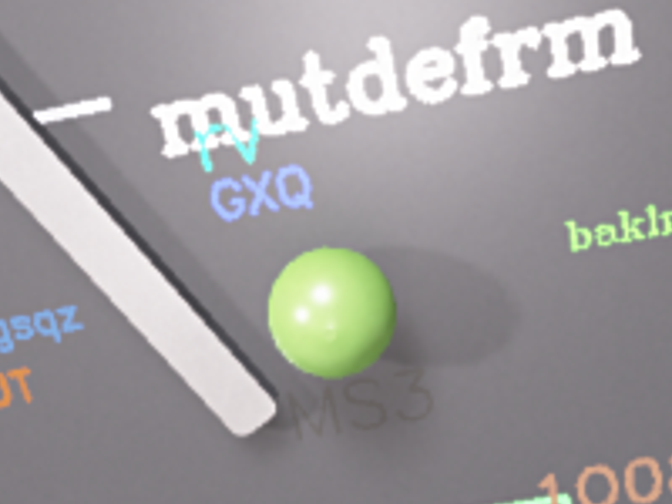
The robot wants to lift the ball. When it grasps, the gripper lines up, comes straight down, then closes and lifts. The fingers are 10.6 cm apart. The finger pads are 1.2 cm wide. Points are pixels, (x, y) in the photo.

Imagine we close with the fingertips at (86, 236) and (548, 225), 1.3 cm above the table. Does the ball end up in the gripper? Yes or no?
No
